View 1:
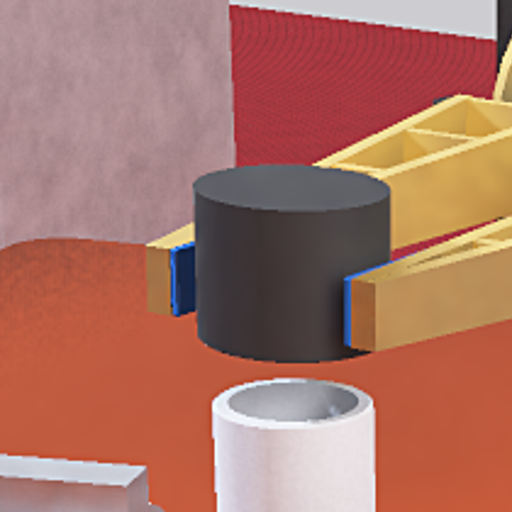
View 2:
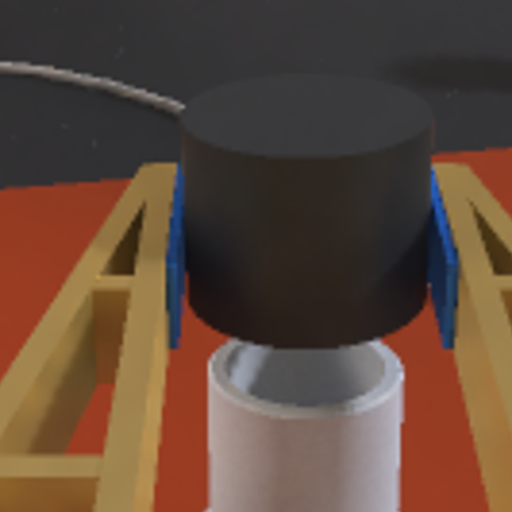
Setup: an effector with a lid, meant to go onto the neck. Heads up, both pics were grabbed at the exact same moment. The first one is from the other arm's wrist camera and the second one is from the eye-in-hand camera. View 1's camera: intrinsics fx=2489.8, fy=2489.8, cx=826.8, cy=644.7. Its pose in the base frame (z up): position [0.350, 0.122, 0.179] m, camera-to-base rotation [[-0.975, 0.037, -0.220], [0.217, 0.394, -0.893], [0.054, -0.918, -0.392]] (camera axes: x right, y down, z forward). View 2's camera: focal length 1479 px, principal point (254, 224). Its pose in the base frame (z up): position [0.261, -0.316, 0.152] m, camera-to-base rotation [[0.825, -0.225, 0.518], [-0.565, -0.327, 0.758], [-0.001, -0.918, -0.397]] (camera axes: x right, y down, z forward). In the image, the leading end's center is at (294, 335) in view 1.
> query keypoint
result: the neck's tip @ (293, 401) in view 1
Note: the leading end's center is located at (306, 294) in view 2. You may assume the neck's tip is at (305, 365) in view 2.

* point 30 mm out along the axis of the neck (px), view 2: (309, 98)
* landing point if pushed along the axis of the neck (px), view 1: (296, 399)
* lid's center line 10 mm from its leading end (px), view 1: (293, 261)
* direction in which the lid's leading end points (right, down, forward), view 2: [0.02, 0.92, 0.40]
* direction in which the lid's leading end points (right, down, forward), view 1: [-0.07, 0.92, 0.40]
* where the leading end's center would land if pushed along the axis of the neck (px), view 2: (305, 369)
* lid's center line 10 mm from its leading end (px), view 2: (306, 205)
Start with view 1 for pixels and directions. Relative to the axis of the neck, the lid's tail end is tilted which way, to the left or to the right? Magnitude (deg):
right, 1 degree
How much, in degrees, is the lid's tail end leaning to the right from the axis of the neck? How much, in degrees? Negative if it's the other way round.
1
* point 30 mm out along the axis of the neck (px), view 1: (286, 179)
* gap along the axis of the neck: 9 mm
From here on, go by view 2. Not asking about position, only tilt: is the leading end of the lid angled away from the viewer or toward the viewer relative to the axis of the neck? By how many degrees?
0 degrees
